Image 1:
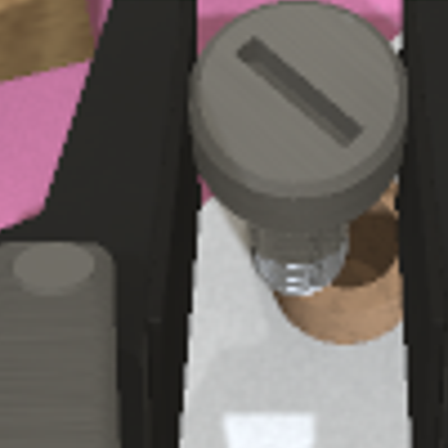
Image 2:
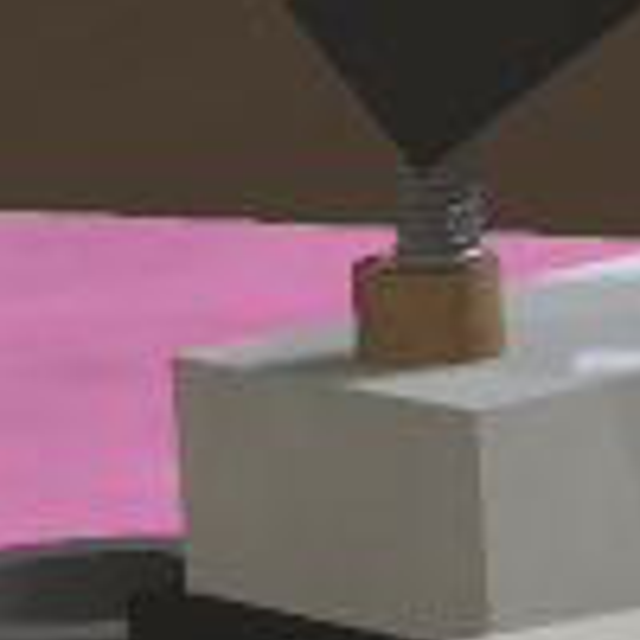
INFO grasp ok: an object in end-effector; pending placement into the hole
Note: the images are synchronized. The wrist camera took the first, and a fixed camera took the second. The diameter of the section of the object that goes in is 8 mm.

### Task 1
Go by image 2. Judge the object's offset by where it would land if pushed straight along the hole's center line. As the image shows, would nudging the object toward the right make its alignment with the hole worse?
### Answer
Yes
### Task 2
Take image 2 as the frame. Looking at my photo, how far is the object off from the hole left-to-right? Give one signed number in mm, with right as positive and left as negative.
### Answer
+1 mm
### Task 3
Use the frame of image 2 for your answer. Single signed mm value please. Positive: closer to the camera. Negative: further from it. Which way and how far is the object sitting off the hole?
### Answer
4
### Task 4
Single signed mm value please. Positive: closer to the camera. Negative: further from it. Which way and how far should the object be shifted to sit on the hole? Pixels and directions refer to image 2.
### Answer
-4
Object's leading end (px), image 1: (297, 251)
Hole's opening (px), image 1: (348, 238)
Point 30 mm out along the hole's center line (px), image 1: (358, 78)
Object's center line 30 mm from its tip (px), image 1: (298, 92)
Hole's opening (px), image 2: (425, 261)
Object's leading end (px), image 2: (440, 256)
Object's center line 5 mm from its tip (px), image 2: (436, 199)
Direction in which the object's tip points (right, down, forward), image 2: [0.05, 0.98, 0.21]
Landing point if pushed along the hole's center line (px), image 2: (440, 269)
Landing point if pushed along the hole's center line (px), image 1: (297, 256)
